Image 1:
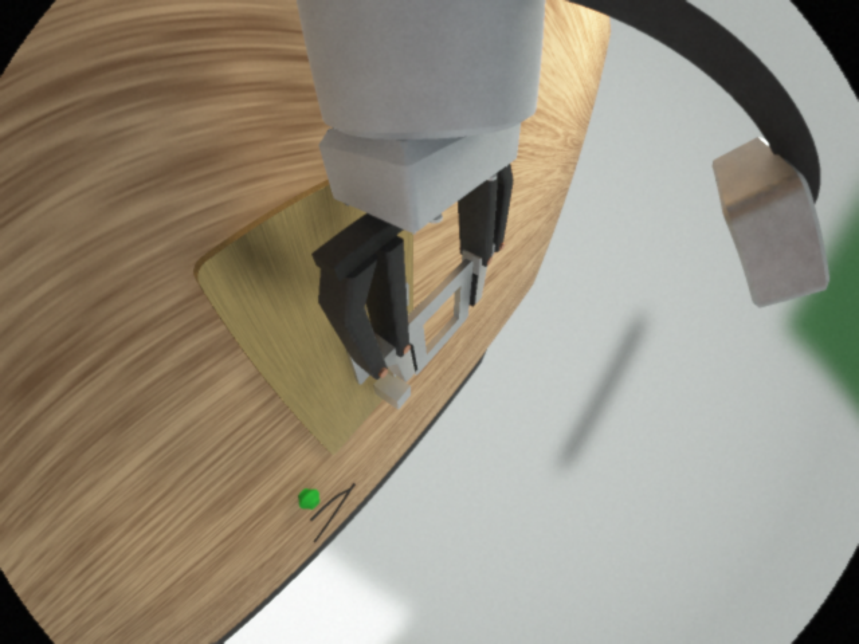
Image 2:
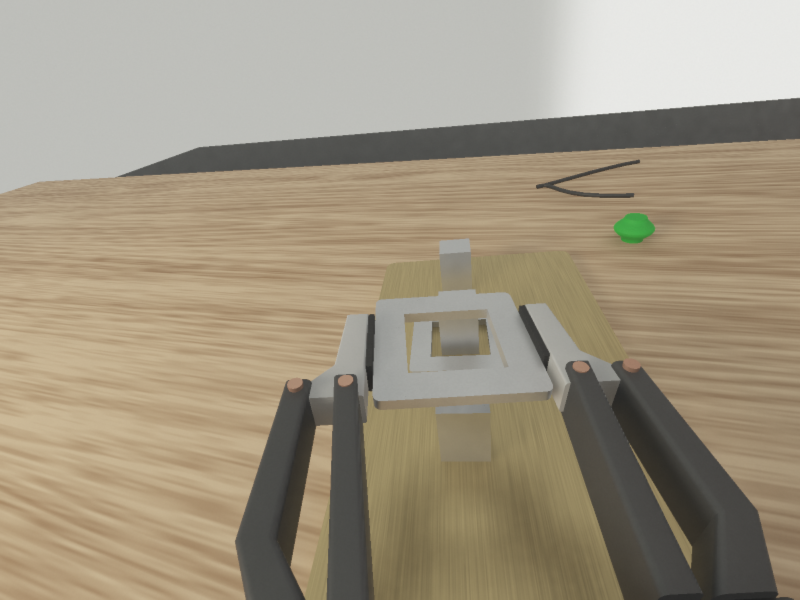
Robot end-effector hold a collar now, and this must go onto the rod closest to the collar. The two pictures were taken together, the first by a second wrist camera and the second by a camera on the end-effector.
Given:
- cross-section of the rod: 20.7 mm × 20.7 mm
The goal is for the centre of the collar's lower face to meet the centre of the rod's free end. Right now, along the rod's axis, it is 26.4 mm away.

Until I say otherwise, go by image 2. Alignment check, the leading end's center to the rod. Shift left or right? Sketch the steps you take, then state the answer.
Leading end at (451, 347), rod at (461, 393)
Gap along the axis ≈ 26.4 mm
Pushed straight on, it lands at (455, 398)
Its miss has a component of 6.8 px left
Scale that way ≈ 2.53 px/mm
Offset = 6.8 / 2.53 = 2.7 mm
Answer: right
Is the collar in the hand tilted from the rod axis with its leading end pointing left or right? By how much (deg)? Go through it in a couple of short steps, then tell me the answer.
Leading end at (451, 347)
10 mm back along its center line: (451, 325)
If it were straight, that would be at (449, 324)
The difference has a component of 2.3 px right
At about 2.9 px/mm, that's 2.3 / 2.9 = 0.8 mm
Its back end leans asin(0.8 / 10) = 5° that way, so its leading end points left
Answer: left, 5°
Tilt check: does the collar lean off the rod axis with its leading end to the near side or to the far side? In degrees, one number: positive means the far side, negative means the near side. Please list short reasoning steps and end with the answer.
Leading end at (451, 347)
10 mm back along its center line: (451, 325)
If it were straight, that would be at (449, 324)
The difference has a component of 0.2 px to the near side
At about 1.73 px/mm, that's 0.2 / 1.73 = 0.1 mm
Its back end leans asin(0.1 / 10) = 1° that way, so its leading end points to the far side
Answer: 1
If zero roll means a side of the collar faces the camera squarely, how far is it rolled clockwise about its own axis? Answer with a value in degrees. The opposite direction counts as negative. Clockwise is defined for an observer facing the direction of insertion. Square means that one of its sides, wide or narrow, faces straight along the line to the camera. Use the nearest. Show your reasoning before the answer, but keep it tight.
Across its leading end, its midline runs from (375, 351) to (526, 342)
Square to the camera, that would run from (376, 344) to (529, 350)
So it's rolled about 9° counterclockwise
Answer: -9
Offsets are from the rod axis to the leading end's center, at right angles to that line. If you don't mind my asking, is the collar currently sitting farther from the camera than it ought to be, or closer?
closer
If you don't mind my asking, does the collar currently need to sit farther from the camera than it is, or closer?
farther
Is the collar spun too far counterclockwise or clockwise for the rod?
Counterclockwise
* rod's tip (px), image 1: (398, 303)
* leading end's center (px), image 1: (437, 317)
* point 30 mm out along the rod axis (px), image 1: (439, 326)
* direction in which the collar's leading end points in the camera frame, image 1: [-0.77, -0.50, 0.39]
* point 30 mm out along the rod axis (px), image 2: (457, 334)
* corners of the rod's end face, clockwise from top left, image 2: (436, 375), (485, 374), (490, 412), (435, 413)
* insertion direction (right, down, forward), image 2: [0.13, 0.83, 0.53]
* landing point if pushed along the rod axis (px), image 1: (400, 298)
